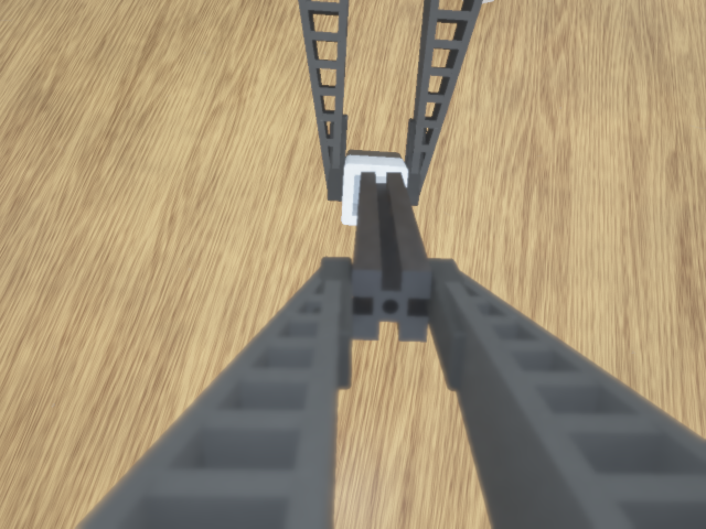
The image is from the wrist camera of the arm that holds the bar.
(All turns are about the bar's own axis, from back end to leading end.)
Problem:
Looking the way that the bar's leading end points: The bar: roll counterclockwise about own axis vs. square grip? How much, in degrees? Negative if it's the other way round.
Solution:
0.0
